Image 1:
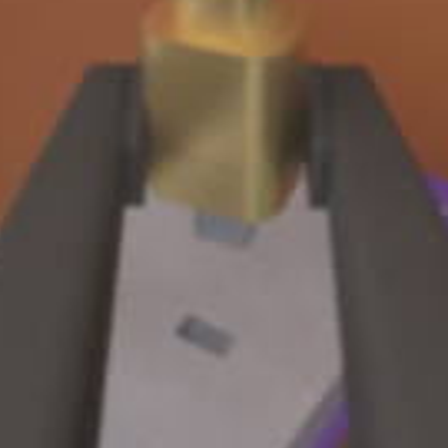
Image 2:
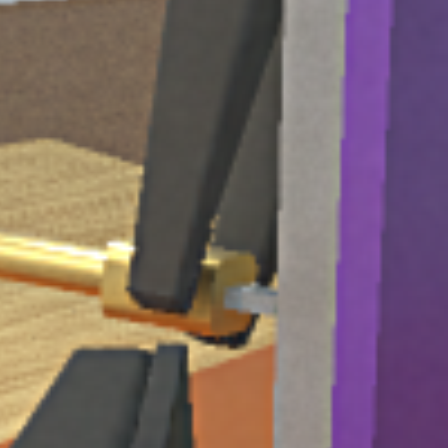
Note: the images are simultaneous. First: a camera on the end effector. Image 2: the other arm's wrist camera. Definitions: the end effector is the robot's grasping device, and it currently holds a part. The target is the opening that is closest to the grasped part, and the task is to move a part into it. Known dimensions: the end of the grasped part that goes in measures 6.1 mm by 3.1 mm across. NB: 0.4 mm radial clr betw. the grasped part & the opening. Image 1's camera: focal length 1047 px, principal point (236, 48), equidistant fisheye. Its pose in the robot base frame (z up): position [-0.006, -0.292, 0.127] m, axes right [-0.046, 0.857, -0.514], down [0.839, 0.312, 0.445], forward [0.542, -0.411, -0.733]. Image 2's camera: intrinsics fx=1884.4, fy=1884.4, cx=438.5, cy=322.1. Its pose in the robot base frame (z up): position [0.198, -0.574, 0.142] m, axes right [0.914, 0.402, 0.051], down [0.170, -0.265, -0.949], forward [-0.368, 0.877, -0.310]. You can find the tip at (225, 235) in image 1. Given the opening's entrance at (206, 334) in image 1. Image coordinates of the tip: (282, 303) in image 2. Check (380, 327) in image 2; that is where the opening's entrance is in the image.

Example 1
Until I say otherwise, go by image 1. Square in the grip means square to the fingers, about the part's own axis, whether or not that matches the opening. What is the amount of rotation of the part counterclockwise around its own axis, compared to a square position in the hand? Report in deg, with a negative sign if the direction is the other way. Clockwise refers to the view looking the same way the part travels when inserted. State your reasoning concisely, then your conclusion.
Across its tip, its midline runs from (199, 228) to (252, 243)
Square in the fingers, that would run from (197, 235) to (254, 236)
So it's rolled about 22° clockwise
Answer: -22
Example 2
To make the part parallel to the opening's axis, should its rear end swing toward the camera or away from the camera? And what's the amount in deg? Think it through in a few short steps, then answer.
If it were straight, the part would be seen about 47° from end-on
It's seen about 48° from end-on
Its rear end leans 48 - 47 = 1° away from the camera, so its tip points toward the camera
Answer: toward, 1°
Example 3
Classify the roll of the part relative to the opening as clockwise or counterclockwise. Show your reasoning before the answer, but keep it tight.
Across its tip, its midline runs from (199, 228) to (252, 243)
Matched to the opening, that would run from (201, 225) to (250, 245)
So it's rolled about 9° counterclockwise
Answer: counterclockwise
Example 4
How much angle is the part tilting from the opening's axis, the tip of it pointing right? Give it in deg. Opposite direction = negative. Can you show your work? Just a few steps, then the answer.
Tip at (225, 235)
20 mm back along its center line: (227, 81)
If it were straight, that would be at (234, 83)
The difference has a component of 6.9 px left
At about 10.37 px/mm, that's 6.9 / 10.37 = 0.7 mm
Its rear end leans asin(0.7 / 20) = 2° that way, so its tip points right
Answer: 2
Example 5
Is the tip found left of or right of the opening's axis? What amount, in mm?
right, 1.7 mm
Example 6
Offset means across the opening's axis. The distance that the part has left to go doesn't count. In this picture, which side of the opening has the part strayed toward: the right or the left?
It has strayed toward the right.
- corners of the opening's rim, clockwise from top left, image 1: (191, 312), (240, 335), (222, 356), (172, 332)
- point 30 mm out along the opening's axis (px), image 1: (214, 137)
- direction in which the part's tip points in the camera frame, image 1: [-0.01, 0.85, 0.53]
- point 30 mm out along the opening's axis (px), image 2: (204, 294)
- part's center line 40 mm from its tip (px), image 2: (56, 264)
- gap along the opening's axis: 17.4 mm
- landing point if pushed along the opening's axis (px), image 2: (386, 323)
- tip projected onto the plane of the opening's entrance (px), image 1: (220, 341)
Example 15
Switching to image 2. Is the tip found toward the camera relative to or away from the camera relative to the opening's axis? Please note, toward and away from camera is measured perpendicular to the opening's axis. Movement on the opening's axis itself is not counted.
away
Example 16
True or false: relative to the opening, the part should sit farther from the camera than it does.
False
